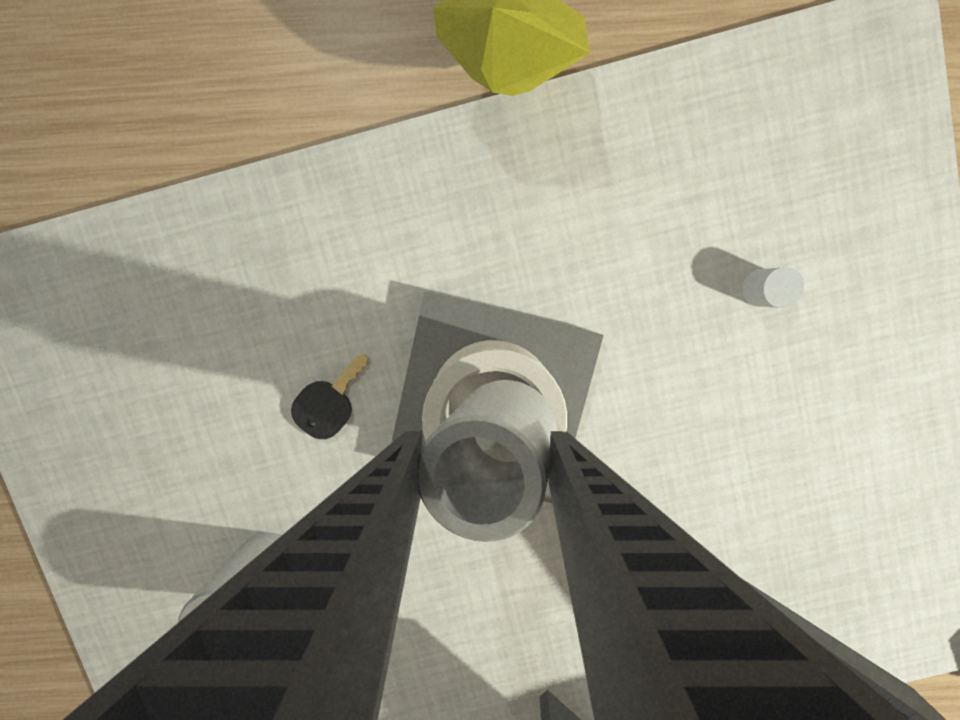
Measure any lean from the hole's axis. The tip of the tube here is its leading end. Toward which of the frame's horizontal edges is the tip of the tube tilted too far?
Toward the top edge
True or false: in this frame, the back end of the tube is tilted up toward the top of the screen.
False
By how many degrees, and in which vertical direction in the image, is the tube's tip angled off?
1.6° up
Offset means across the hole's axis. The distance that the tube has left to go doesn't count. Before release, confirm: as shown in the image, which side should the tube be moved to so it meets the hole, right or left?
Left
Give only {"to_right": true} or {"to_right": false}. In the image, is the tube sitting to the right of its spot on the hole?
{"to_right": true}
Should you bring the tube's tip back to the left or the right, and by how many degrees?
The left, 11.5°
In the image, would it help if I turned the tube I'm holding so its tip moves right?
No
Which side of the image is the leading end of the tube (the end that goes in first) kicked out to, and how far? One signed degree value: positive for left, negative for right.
-11.5°
